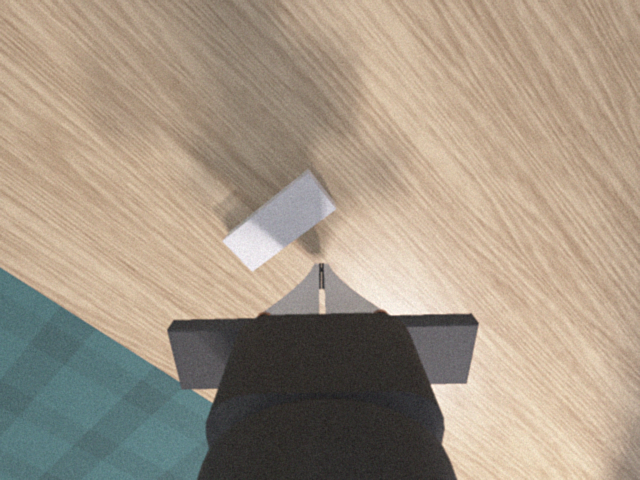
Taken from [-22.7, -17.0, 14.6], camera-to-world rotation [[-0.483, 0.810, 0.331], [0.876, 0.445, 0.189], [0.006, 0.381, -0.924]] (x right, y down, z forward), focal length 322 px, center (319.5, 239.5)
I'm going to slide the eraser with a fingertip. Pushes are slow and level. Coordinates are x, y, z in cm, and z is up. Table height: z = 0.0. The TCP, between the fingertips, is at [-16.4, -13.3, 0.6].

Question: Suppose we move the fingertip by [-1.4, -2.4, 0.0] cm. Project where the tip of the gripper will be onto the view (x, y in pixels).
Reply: [290, 221]

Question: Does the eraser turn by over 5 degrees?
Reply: Yes

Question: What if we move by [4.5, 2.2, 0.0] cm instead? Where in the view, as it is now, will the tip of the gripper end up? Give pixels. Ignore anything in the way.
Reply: [316, 349]

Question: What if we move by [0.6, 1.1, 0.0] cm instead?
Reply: [335, 285]
